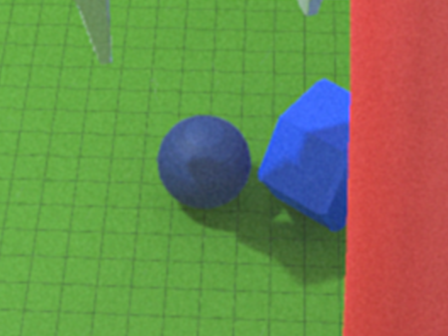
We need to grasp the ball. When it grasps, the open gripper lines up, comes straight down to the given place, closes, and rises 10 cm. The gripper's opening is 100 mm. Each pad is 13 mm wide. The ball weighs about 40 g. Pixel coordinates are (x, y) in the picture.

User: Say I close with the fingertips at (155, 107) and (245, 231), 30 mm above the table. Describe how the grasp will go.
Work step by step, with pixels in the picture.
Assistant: Way in: clear.
The fingers overlap it by 20 mm from their tips.
Width at the pads: 48 mm
Once gripped, the pads press on it about 15° from head-on.
Weight: about 40 g
Center of mass: (204, 162), 6 mm horizontally from the middle of where it's gripped
The pads can hold that.
Answer: It's held firmly, and lifts cleanly.
